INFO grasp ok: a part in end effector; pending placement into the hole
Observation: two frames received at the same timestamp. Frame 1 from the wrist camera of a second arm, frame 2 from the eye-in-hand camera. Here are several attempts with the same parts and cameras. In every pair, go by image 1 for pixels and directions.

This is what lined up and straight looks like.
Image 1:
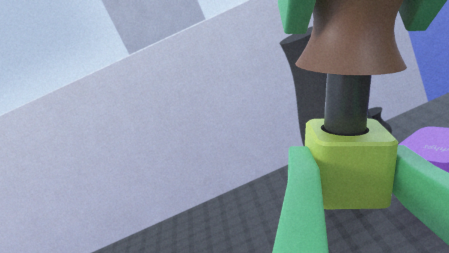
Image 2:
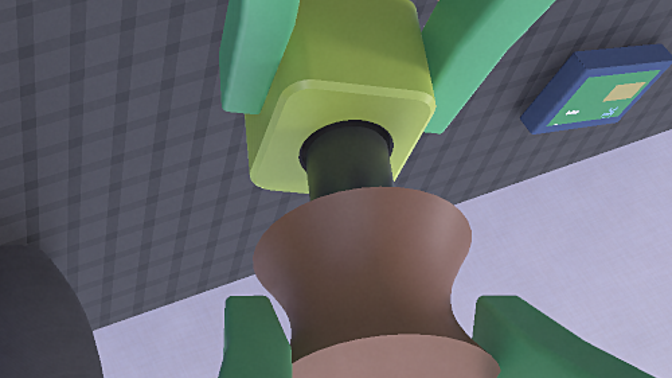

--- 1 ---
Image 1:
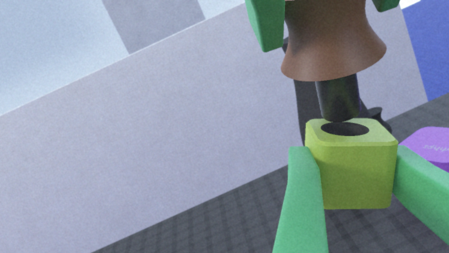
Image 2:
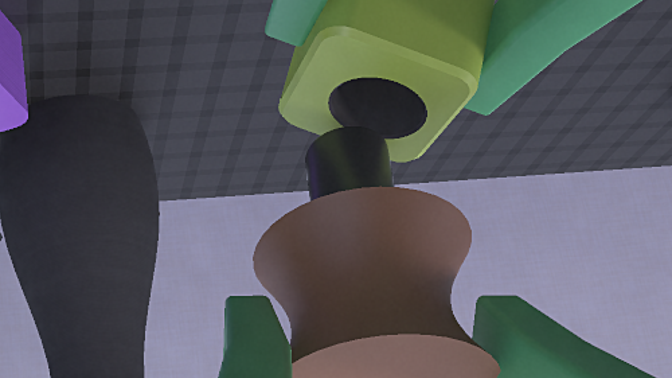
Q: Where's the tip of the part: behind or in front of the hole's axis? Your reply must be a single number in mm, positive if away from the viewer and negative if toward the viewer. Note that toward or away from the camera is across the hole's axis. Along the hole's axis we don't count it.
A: 11
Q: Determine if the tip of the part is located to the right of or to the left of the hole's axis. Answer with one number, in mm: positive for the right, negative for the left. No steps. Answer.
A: -2
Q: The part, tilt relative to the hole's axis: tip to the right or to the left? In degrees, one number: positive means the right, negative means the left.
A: 12
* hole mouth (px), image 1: (344, 128)
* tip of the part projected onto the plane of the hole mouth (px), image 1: (340, 120)
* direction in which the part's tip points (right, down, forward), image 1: [0.26, 0.81, 0.52]

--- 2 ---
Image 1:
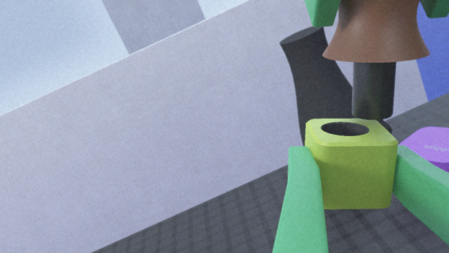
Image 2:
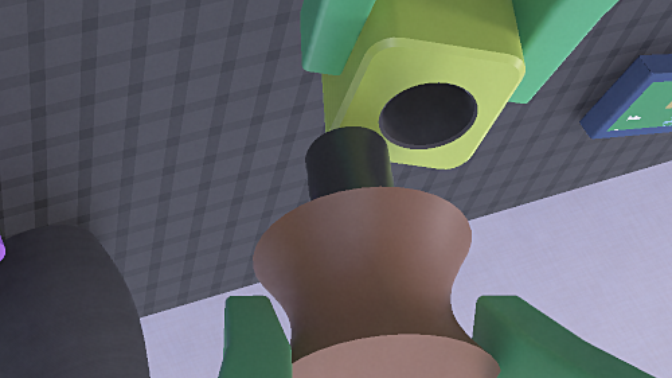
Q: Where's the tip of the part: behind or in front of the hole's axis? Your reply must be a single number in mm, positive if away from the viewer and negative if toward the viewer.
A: 12
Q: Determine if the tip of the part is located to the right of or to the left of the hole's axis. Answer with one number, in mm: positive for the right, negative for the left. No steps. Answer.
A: 9
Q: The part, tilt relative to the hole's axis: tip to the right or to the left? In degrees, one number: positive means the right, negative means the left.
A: 3
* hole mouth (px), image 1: (344, 128)
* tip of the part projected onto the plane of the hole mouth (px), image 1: (371, 121)
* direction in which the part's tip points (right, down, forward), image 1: [0.06, 0.93, 0.37]

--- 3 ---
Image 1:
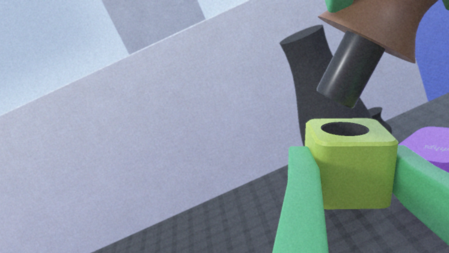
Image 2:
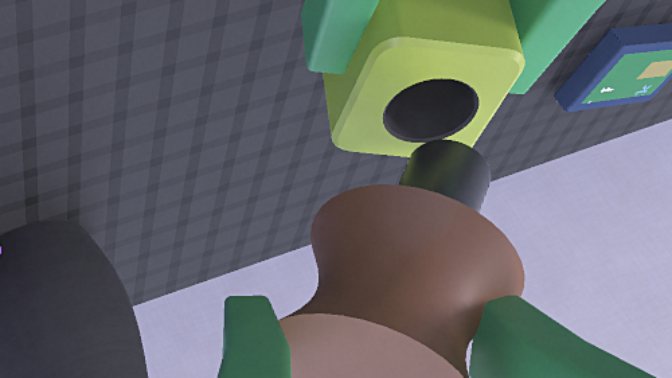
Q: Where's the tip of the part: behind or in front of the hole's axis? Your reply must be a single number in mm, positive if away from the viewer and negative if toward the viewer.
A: 2
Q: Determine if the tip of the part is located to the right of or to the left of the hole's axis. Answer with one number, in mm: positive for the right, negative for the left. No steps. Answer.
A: -4
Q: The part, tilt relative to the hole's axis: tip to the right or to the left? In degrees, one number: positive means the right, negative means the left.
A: -24
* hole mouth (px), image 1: (344, 128)
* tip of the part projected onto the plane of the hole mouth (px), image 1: (332, 125)
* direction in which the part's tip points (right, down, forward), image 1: [-0.42, 0.86, 0.28]

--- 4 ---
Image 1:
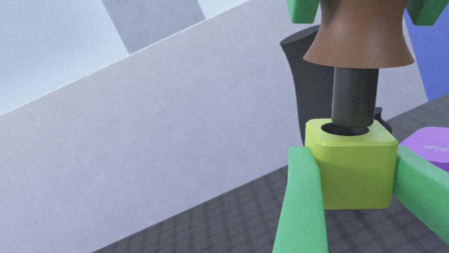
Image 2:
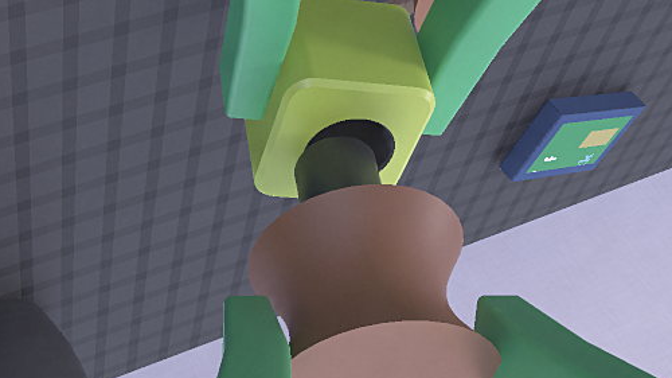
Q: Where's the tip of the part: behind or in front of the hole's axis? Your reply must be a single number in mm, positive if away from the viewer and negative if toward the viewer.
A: 2
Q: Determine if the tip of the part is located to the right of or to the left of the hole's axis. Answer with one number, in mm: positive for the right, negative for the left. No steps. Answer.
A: 2
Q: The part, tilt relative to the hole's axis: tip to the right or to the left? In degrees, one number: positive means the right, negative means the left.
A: 0
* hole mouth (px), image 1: (344, 128)
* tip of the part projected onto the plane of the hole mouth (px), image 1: (351, 127)
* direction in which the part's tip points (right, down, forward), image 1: [0.01, 0.93, 0.37]

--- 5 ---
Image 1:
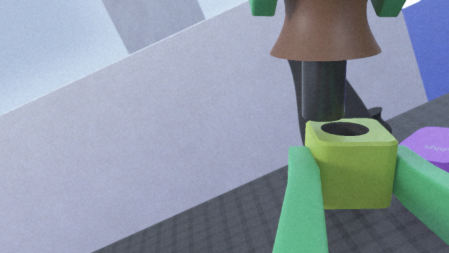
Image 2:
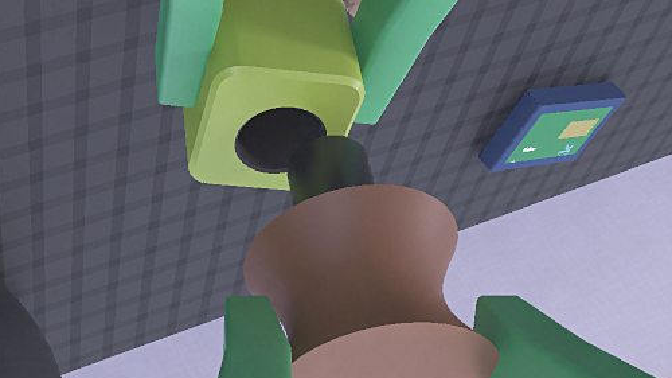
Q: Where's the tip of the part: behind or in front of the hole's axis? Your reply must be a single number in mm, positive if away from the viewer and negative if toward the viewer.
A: -2
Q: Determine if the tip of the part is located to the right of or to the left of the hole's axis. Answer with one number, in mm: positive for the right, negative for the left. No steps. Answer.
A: -8
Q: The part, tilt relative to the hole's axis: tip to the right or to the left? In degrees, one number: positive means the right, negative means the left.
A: 2
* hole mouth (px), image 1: (344, 128)
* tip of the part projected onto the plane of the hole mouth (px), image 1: (322, 129)
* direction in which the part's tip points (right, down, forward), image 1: [0.05, 0.93, 0.37]
